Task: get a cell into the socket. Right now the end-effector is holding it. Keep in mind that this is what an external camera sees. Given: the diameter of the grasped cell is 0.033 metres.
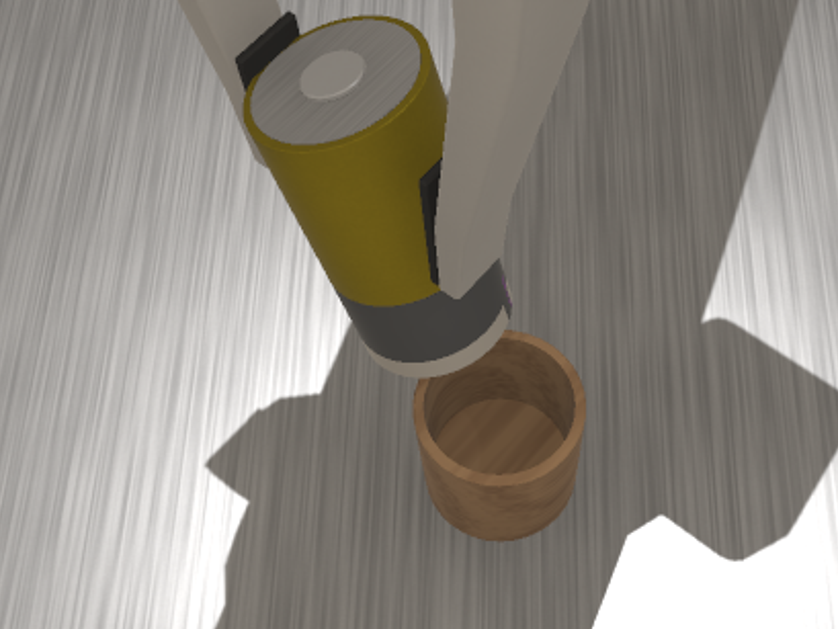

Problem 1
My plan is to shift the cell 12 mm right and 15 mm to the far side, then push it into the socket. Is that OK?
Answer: Not yet. That move goes the wrong way. Tilt the cell's back end 12° right and 10° to the near side, pivoting on its leading end. Shift the cell 12 mm right and 15 mm to the near side. Then push it straight in.
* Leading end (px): (436, 315)
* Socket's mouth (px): (499, 404)
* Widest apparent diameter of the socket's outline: 152 px
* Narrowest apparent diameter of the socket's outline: 136 px
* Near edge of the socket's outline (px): (505, 474)
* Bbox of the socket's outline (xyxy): [423, 338, 575, 474]
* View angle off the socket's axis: 26°
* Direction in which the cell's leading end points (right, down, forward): [0.26, 0.50, 0.83]
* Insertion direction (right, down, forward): [0.04, 0.37, 0.93]
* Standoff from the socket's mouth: 15 mm
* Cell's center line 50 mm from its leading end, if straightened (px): (418, 161)
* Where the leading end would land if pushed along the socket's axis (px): (441, 350)
